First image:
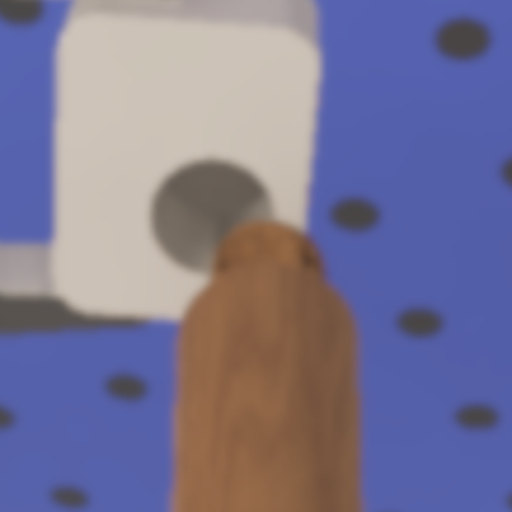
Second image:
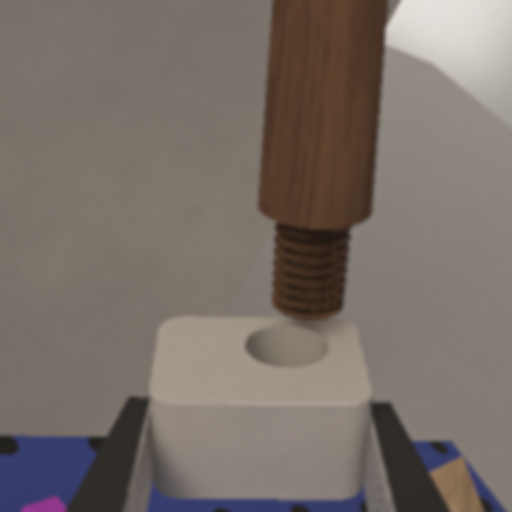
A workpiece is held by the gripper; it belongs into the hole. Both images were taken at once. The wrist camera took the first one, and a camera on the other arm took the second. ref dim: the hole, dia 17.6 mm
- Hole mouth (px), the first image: [212, 218]
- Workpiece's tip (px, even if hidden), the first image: [268, 270]
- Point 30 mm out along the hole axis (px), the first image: [204, 313]
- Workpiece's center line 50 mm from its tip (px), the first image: [267, 459]
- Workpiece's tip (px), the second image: [307, 304]
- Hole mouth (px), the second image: [286, 345]
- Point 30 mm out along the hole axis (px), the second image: [292, 210]
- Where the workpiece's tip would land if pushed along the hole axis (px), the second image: [306, 327]
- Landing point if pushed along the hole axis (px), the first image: [268, 253]
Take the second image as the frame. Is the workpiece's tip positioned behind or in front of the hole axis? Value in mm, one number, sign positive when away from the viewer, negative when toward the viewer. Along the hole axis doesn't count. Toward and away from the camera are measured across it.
8
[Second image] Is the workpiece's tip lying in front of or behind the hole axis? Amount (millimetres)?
Behind, 8 mm
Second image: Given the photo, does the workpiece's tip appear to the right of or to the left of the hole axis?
Right
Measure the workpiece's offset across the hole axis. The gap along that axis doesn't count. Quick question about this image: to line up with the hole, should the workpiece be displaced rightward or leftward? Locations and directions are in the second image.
It should be displaced leftward.
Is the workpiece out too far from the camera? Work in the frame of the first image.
Yes
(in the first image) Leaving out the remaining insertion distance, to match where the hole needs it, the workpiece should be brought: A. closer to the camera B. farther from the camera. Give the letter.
A
